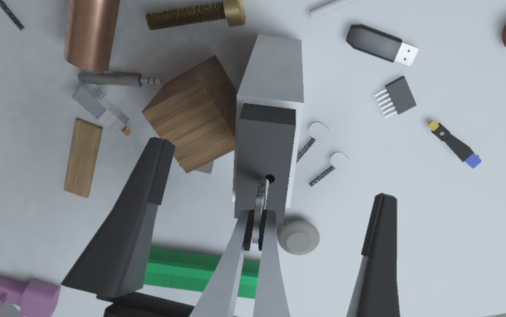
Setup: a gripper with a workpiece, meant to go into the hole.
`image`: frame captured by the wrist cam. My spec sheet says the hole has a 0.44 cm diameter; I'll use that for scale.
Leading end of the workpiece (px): (263, 181)
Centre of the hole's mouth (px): (269, 178)
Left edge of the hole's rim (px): (264, 178)
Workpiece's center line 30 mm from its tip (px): (257, 220)
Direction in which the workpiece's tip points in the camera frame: [0.01, -0.55, 0.84]
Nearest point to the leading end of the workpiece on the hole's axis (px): (269, 180)
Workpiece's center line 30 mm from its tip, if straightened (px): (258, 222)
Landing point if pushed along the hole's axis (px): (264, 180)

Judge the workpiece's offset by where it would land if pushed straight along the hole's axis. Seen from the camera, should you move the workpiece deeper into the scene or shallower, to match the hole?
Shallower

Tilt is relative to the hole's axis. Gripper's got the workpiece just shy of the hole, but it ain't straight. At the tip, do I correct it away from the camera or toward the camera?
Toward

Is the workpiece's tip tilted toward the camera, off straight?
No.

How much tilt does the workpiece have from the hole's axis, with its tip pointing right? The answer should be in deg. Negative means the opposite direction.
1

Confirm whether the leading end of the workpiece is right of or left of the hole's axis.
Left
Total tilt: 2°
